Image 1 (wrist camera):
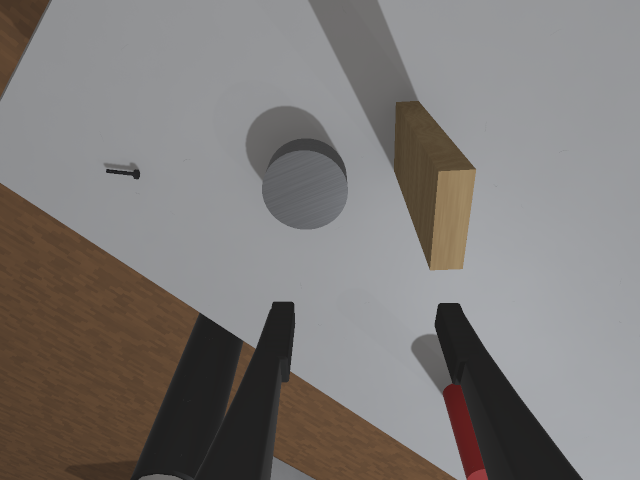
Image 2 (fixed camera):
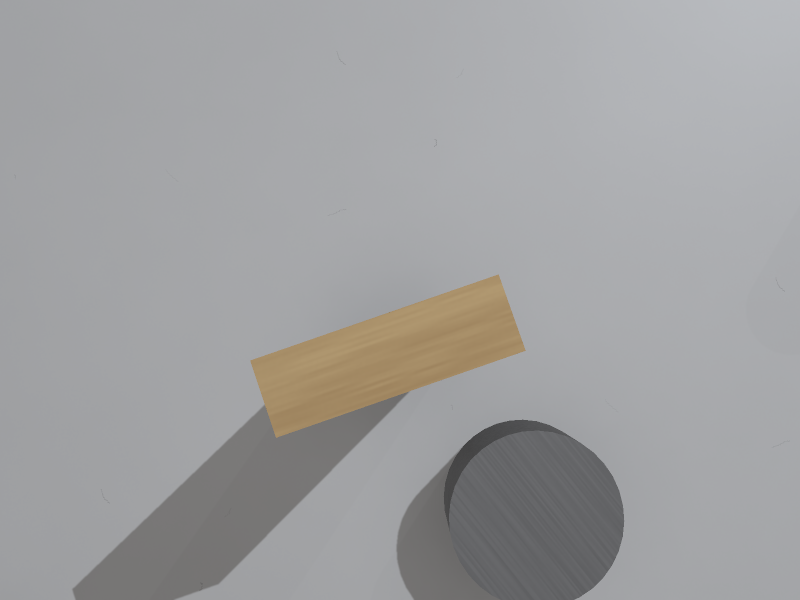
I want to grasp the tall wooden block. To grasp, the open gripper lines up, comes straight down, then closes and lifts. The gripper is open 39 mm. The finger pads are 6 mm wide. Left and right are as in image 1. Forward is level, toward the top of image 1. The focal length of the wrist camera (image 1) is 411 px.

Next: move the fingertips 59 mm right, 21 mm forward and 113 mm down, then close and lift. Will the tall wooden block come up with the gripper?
No.

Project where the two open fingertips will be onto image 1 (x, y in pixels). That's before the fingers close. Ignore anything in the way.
(431, 127) and (512, 126)
